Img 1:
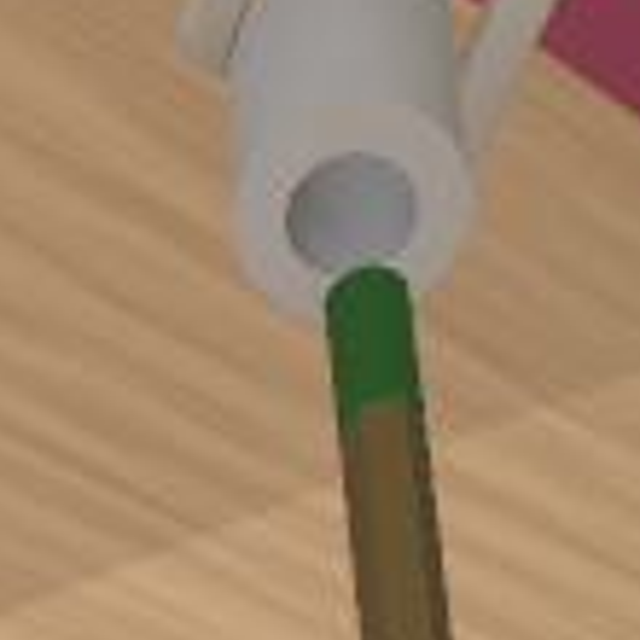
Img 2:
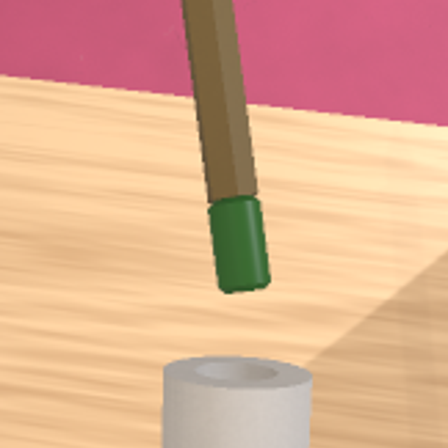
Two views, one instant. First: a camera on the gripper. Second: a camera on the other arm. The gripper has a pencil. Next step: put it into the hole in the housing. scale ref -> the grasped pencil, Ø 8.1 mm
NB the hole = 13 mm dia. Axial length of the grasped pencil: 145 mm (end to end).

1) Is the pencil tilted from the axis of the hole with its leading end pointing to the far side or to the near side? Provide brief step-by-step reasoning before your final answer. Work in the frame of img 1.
If it were straight, the pencil would be seen about 39° from end-on
It's seen about 49° from end-on
Its rear end leans 49 - 39 = 10° to the far side, so its leading end points to the near side
Answer: Near side
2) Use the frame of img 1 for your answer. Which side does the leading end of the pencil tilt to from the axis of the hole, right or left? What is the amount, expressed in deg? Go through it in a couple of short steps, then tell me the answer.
Leading end at (365, 291)
30 mm back along its center line: (399, 577)
If it were straight, that would be at (382, 537)
The difference has a component of 14.5 px right
At about 11.42 px/mm, that's 14.5 / 11.42 = 1.3 mm
Its rear end leans asin(1.3 / 30) = 2° that way, so its leading end points left
Answer: 2 deg left
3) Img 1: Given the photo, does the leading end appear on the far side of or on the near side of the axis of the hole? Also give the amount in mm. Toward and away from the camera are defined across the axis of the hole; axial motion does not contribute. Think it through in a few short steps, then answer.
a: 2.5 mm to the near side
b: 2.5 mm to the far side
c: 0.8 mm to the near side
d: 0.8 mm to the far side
Img 1: leading end at (365, 291), hole at (351, 217)
Img 2: leading end at (245, 291), hole at (236, 371)
Let g be the gap along the axis, d the offset away from img 1's camera, and s the offset to the right in img 1
s ≈ 0.9 mm
In img 1 it looks 6.0 mm out along the axis: 0.6 g + 0.8 d = 6.0
In img 2 it looks 12.4 mm out along the axis: 0.97 g + 0.16 d - 0.16 s = 12.4
Solving: g = 13.3 mm, d = -2.5 mm
Answer: a
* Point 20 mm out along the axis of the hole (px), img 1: (360, 366)
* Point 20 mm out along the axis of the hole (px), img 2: (240, 246)
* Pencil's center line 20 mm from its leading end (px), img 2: (228, 163)
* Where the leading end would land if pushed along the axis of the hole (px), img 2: (242, 374)
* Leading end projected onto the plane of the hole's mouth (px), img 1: (359, 193)
